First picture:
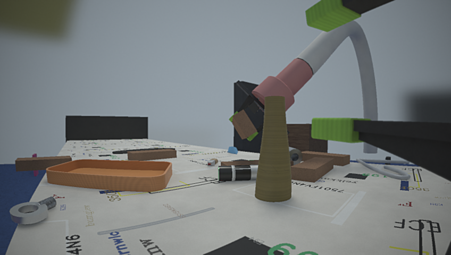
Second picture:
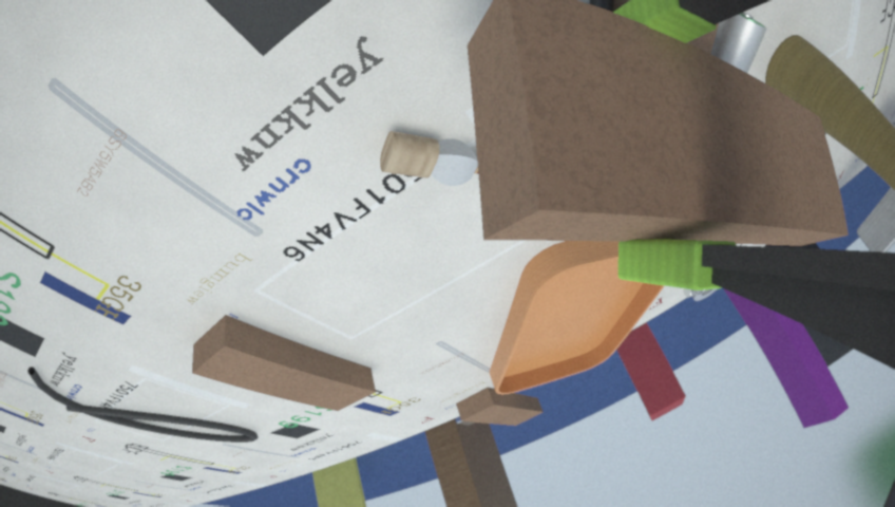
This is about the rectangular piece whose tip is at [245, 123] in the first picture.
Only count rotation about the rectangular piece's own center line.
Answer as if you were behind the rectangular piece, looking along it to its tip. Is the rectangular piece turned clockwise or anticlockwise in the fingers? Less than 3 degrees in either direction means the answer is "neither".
anticlockwise
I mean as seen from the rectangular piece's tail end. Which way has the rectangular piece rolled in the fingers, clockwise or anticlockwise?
anticlockwise
